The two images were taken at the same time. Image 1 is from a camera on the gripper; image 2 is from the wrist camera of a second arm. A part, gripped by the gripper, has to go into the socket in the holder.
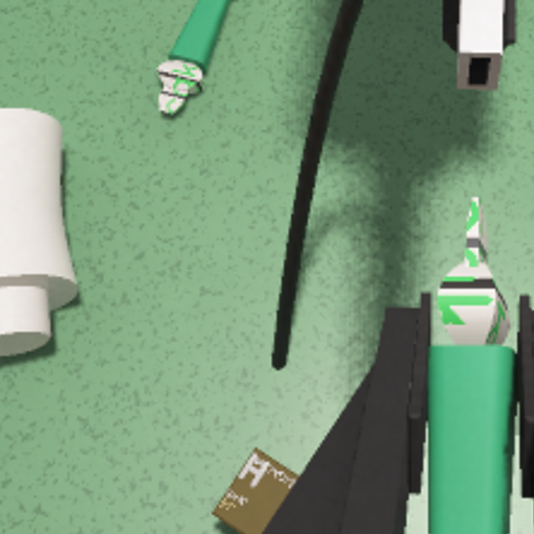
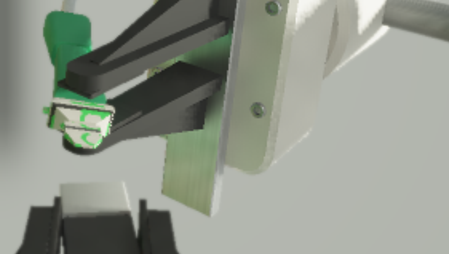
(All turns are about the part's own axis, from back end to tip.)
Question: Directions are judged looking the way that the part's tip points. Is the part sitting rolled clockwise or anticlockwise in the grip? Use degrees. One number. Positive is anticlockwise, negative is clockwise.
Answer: 8
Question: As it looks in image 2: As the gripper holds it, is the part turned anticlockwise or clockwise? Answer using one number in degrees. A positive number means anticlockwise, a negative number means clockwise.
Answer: -8
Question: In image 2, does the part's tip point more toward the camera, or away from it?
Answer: toward
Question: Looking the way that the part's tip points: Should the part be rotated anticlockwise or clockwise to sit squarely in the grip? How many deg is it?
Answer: clockwise, 8°
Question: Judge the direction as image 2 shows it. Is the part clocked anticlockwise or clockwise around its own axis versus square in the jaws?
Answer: clockwise
